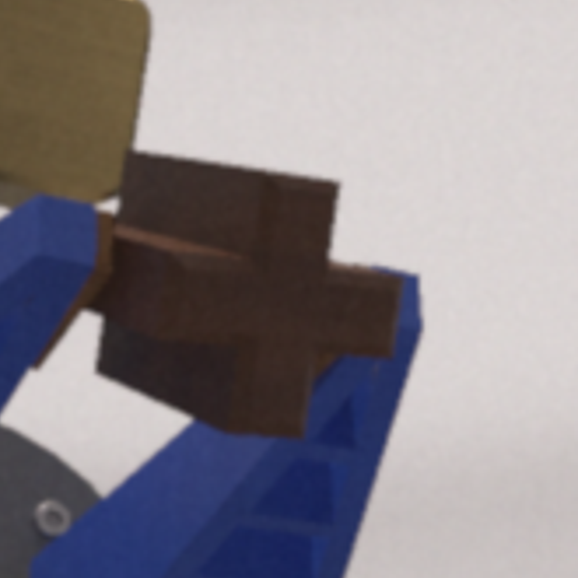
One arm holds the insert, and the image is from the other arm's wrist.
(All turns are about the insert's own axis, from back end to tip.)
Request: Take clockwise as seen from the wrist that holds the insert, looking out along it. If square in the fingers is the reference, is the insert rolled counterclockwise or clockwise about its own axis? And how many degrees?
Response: clockwise, 5°

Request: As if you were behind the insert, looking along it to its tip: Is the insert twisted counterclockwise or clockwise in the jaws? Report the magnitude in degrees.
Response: clockwise, 5°

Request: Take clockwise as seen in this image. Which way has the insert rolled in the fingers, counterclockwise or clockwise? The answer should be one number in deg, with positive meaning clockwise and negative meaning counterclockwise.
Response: -5
